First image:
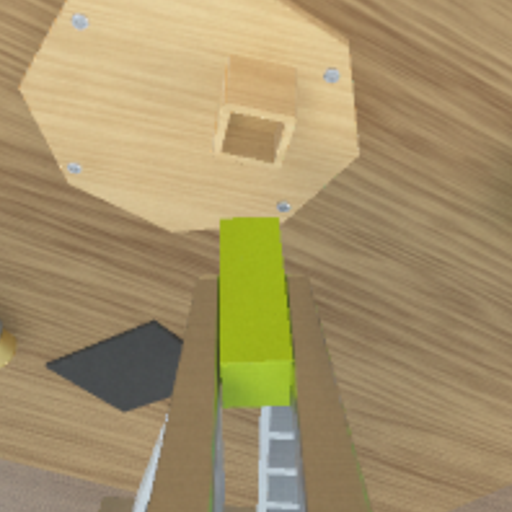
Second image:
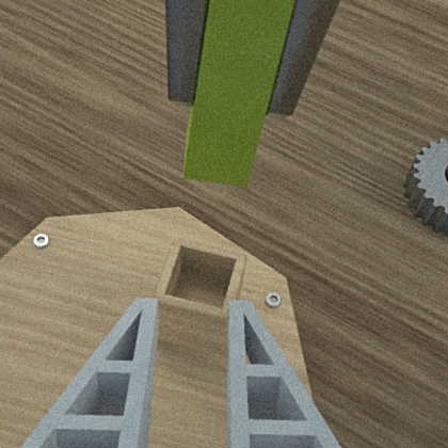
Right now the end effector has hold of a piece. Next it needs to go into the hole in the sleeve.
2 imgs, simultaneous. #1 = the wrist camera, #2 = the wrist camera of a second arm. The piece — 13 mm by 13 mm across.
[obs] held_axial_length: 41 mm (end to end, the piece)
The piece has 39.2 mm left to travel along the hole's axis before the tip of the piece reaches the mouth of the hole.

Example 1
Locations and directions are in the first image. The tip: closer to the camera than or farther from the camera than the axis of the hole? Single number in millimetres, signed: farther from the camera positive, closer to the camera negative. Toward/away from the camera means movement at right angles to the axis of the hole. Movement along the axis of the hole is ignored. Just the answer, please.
-4.5

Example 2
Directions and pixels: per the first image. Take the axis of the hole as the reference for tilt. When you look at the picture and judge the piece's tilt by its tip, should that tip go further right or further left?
The tip should go further right.

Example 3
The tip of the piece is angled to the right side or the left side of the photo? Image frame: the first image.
It is angled to the left side.

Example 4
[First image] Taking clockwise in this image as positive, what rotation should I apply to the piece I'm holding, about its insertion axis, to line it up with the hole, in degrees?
+13°

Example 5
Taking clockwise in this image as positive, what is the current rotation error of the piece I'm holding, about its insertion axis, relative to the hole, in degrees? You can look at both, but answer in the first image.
-13°

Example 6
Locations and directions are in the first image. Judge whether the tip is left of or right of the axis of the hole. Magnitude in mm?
1.1 mm right

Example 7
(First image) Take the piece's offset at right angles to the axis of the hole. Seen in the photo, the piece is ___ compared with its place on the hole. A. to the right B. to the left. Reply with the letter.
A

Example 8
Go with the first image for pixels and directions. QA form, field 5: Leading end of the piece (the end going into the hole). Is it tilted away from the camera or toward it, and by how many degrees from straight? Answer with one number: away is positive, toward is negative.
9°
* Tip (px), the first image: (249, 238)
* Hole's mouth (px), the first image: (252, 138)
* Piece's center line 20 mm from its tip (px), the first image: (252, 302)
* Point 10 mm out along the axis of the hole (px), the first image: (250, 164)
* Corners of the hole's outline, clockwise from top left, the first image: (230, 112), (286, 123), (273, 163), (220, 153)
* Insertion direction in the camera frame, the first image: [0.04, -0.74, 0.67]
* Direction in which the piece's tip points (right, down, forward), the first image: [-0.04, -0.63, 0.78]
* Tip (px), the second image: (215, 162)
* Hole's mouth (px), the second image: (201, 276)
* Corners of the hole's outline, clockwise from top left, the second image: (181, 245), (236, 259), (222, 308), (164, 293)
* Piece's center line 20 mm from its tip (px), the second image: (231, 80)
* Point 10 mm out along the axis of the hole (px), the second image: (202, 255)
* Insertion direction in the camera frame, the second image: [-0.06, 0.49, 0.87]
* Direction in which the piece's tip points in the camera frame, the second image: [-0.15, 0.61, 0.78]
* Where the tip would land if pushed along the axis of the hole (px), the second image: (207, 261)
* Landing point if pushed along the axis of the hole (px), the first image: (257, 126)
